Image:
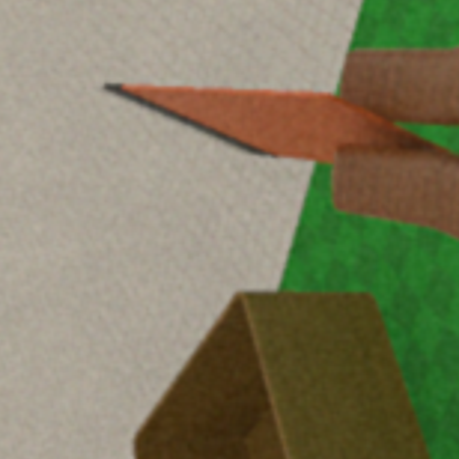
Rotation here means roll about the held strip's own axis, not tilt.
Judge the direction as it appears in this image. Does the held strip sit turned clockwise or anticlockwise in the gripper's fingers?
Clockwise
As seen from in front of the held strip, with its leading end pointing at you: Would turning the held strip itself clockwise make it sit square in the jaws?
Yes
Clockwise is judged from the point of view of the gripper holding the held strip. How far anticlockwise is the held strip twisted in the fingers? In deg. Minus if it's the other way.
-16.7
